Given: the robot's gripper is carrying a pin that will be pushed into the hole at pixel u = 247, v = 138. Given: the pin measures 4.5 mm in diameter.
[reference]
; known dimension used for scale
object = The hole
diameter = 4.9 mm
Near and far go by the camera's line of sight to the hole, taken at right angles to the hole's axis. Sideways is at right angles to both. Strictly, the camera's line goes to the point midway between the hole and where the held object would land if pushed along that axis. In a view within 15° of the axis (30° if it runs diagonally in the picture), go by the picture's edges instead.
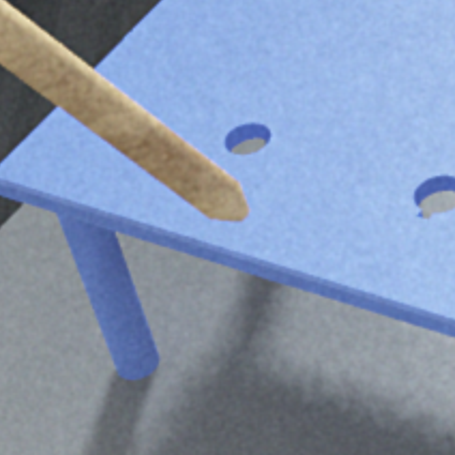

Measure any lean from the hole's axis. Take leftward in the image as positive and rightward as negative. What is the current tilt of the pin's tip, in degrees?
-31.0°
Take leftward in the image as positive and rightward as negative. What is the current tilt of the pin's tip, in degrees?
-31.0°
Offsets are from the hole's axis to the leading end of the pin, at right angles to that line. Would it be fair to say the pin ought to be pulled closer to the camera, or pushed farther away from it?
pushed
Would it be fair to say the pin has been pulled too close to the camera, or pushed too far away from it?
pulled
